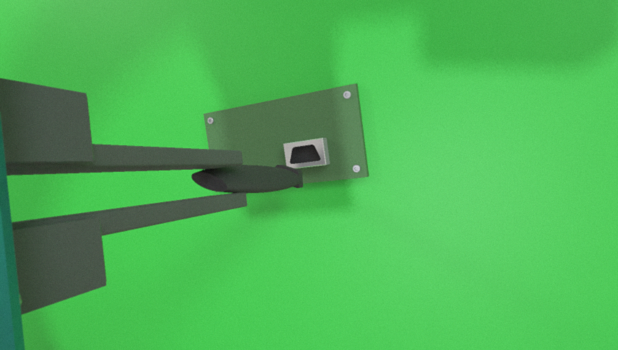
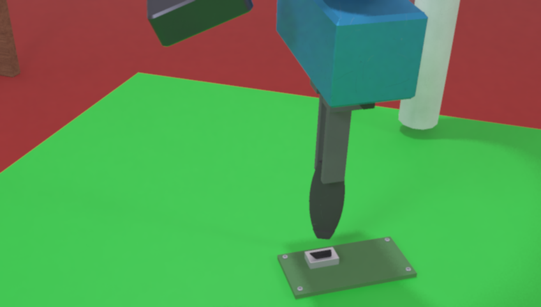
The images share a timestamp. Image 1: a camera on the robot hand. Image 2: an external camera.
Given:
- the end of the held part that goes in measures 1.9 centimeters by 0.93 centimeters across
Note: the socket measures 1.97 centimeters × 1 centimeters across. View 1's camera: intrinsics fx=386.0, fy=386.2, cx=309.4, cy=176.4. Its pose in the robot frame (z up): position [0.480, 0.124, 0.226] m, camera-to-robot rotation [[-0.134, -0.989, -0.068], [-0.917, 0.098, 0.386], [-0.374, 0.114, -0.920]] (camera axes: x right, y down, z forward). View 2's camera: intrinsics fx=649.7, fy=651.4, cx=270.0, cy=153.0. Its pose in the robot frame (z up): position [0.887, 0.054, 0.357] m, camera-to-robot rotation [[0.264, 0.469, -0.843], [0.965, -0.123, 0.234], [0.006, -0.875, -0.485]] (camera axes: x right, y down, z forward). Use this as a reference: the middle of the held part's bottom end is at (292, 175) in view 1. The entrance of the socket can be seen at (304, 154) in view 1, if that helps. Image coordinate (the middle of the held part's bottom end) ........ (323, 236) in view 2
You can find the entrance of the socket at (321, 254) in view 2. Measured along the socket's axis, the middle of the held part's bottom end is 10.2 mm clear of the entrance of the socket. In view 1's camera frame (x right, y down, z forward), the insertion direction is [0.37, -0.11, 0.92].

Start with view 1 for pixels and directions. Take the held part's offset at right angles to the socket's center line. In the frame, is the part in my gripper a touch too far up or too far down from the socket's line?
down
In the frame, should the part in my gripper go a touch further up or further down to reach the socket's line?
up
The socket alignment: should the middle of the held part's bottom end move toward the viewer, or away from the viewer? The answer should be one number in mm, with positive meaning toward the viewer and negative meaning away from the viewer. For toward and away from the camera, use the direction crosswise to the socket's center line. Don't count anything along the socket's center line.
5.5
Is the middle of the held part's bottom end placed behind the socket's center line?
yes
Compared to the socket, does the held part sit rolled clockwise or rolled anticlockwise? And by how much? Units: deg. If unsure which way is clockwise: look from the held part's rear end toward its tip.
22° clockwise
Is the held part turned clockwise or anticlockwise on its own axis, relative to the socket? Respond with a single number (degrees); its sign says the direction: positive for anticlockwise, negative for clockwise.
-22
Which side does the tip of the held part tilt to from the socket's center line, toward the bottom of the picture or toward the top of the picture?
down
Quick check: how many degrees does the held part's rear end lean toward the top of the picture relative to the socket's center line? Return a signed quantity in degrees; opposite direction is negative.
4
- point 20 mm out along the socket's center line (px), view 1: (289, 156)
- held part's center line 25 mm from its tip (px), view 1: (271, 176)
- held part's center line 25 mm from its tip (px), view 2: (325, 213)
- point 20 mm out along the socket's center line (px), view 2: (322, 235)
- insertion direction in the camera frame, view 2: [-0.01, 0.87, 0.48]
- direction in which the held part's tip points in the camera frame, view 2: [-0.02, 0.84, 0.55]
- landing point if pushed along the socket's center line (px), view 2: (322, 246)
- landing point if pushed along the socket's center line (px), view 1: (299, 173)
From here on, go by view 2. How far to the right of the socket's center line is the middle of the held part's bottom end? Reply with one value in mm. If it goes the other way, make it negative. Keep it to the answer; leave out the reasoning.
0.4
